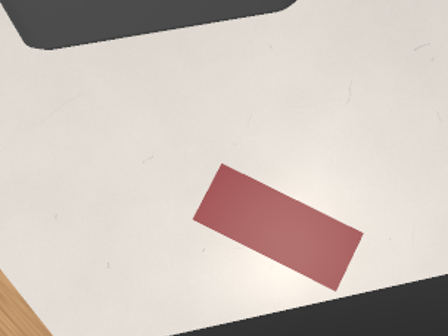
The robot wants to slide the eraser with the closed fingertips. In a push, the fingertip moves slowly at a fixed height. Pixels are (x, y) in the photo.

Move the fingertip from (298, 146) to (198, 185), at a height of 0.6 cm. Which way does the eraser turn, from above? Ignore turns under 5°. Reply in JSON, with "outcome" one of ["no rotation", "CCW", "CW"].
{"outcome": "CCW"}
